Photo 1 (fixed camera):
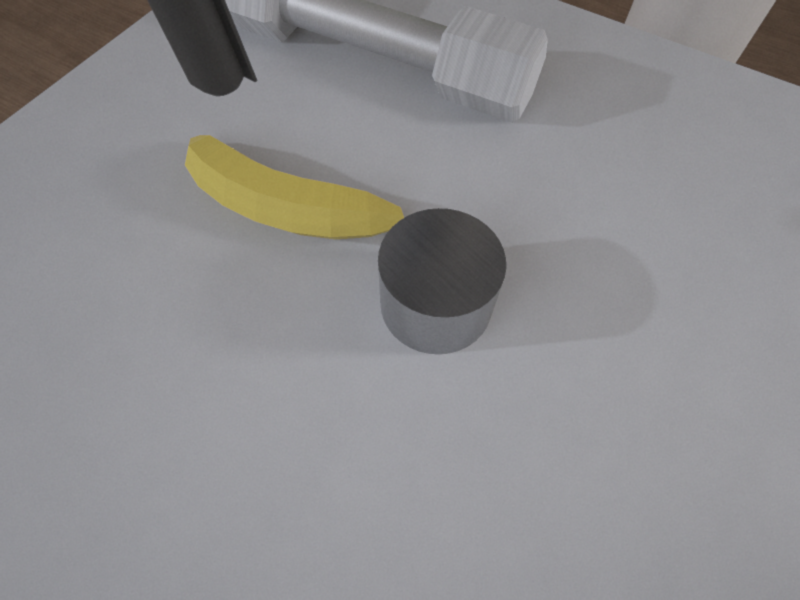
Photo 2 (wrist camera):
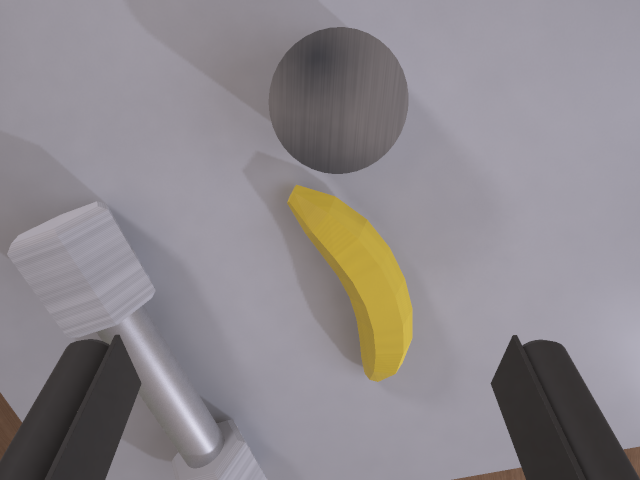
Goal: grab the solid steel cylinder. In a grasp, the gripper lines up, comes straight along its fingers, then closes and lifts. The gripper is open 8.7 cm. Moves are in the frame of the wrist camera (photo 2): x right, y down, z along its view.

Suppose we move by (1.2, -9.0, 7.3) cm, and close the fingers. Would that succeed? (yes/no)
yes

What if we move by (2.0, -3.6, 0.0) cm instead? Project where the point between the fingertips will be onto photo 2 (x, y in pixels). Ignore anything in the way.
(402, 208)

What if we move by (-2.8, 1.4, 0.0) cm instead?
(198, 419)

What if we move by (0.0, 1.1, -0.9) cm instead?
(316, 423)

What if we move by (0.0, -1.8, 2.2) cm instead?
(317, 275)

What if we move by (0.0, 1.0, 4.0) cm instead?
(317, 354)

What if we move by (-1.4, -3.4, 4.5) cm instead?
(278, 224)

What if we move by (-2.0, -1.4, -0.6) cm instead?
(227, 302)

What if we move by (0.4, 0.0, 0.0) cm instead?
(331, 360)
